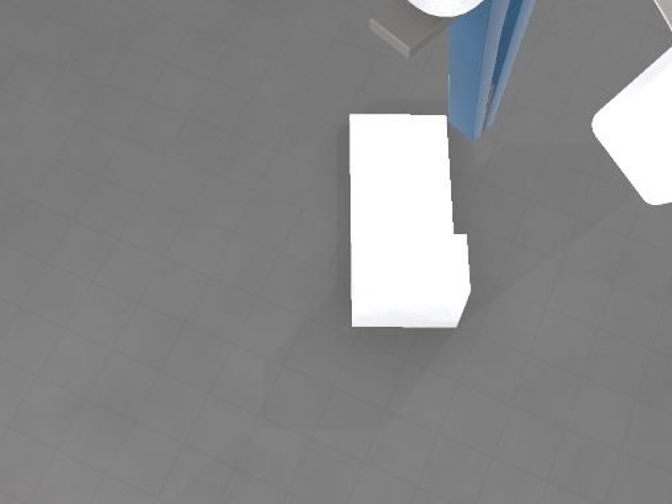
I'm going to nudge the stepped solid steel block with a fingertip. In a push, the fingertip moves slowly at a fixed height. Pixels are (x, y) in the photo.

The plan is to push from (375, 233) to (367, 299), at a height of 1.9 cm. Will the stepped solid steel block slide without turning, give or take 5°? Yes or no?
No

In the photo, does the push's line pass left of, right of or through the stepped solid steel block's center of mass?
Left of it

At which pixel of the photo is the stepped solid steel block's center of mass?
(404, 246)

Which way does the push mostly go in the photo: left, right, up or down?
down
